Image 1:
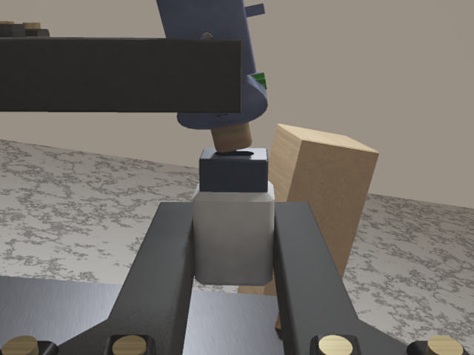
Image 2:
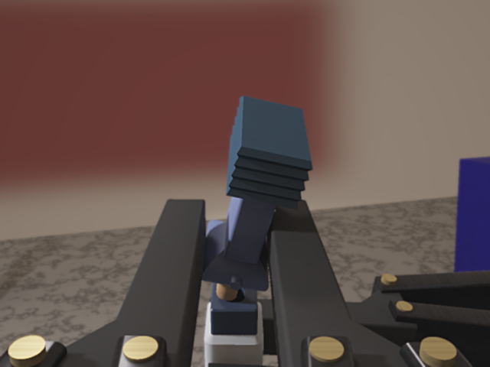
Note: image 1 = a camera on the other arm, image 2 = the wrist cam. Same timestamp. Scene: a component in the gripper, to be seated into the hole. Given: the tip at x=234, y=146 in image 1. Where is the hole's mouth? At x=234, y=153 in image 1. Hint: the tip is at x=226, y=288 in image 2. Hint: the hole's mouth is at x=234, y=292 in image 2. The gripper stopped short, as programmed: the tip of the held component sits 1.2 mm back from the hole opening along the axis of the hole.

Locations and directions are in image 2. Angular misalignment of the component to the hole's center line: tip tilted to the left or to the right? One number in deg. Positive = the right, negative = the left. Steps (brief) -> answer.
Tip at x=226, y=288
30 mm back along its center line: x=254, y=192
If it were straight, that would be at x=226, y=176
The difference has a component of 28.5 px to the right
At about 4.48 px/mm, that's 28.5 / 4.48 = 6.4 mm
Its rear end leans asin(6.4 / 30) = 12° that way, so its tip points to the left
Answer: -12
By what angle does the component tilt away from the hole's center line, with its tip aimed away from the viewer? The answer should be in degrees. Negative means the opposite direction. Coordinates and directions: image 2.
12
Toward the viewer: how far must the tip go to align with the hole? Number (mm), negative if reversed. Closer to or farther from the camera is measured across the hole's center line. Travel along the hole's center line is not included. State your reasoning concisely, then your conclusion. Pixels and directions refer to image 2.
Image 2: tip at x=226, y=288, hole at x=234, y=292
Image 1: tip at x=234, y=146, hole at x=234, y=153
Let g be the gap along the axis, d the offset away from image 2's camera, and s the offset to the right in image 2
s ≈ -2.0 mm
In image 2 it looks 0.9 mm out along the axis: 0.83 g + 0.56 d + 0.01 s = 0.9
In image 1 it looks -0.1 mm across the axis (right is positive): 1.0 d - 0.02 s = -0.1
Solving: g = 1.2 mm, d = -0.1 mm
Answer: -0.1
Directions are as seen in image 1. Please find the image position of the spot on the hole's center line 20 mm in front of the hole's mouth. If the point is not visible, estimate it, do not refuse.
x=234, y=61
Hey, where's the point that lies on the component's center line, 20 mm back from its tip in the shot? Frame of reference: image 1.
x=214, y=60
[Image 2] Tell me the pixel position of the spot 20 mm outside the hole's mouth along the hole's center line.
x=234, y=220
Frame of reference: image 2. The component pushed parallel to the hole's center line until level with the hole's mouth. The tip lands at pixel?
x=226, y=292
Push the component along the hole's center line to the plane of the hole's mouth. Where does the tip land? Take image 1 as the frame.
x=234, y=151
